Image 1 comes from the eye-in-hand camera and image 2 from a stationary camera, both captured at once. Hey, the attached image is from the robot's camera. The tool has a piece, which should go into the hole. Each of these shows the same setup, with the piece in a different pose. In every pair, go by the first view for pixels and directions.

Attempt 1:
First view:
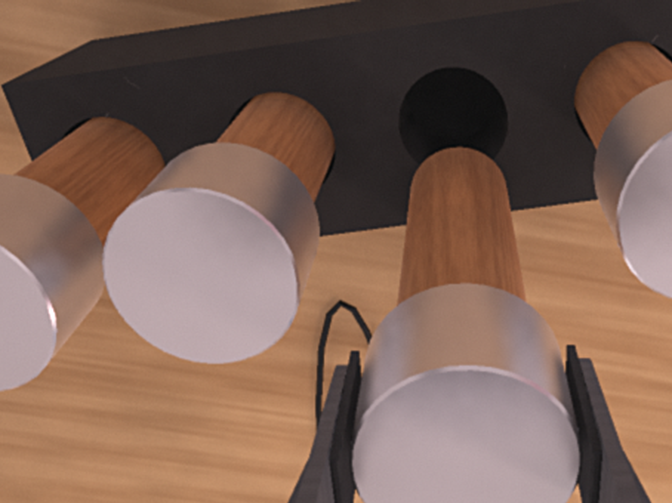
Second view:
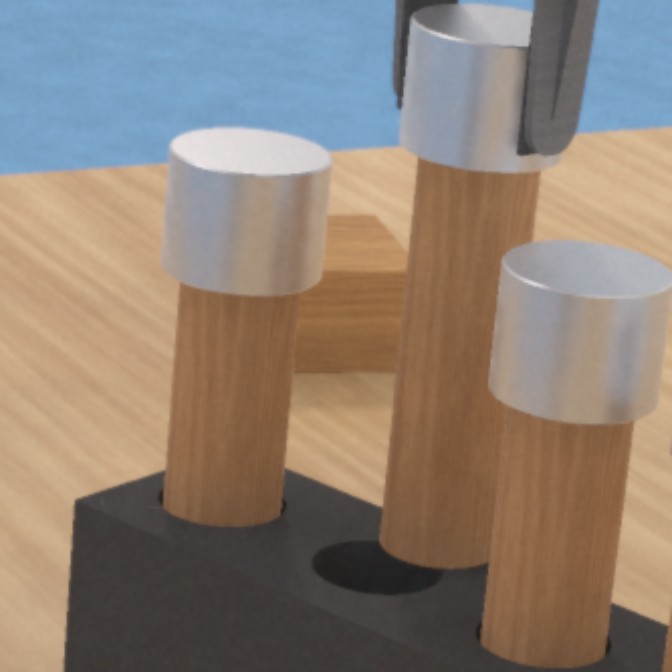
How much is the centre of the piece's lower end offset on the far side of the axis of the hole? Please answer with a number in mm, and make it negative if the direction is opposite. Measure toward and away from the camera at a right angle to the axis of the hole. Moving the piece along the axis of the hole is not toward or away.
+19.4
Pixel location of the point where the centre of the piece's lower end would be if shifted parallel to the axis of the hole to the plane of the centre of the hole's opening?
(458, 194)
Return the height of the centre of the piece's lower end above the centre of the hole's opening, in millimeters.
0.6 mm

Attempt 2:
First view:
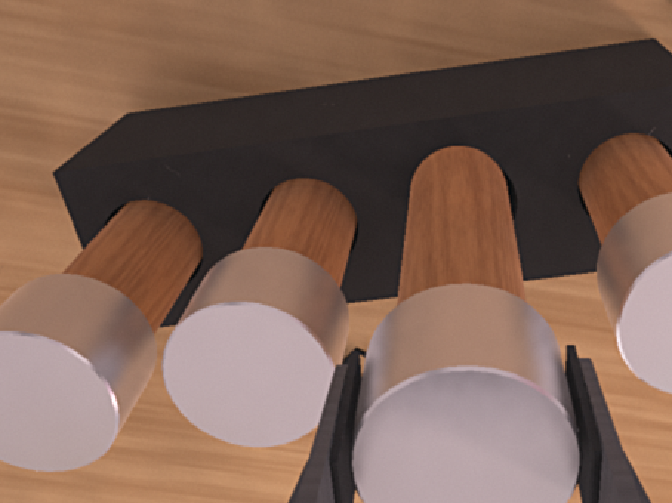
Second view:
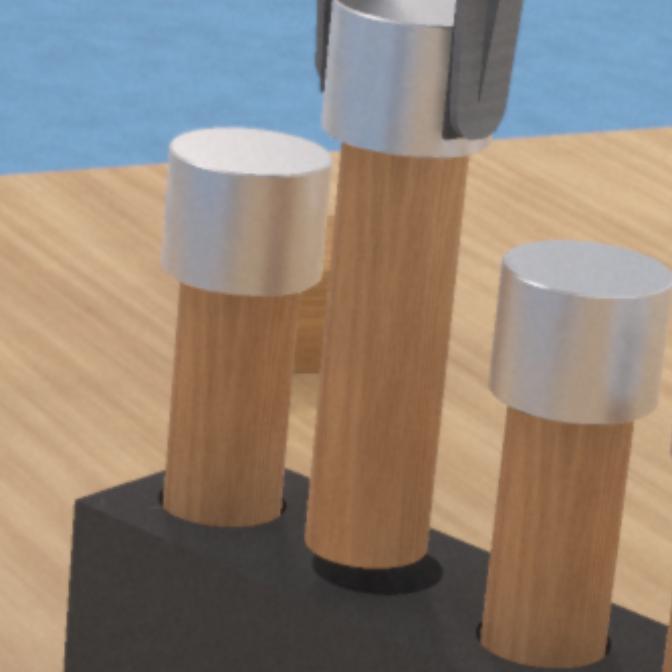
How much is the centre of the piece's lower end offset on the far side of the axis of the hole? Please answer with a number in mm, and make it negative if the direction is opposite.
-6.5
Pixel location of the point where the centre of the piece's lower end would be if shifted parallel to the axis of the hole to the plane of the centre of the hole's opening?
(458, 183)
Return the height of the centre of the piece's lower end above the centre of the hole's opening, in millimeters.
8.2 mm
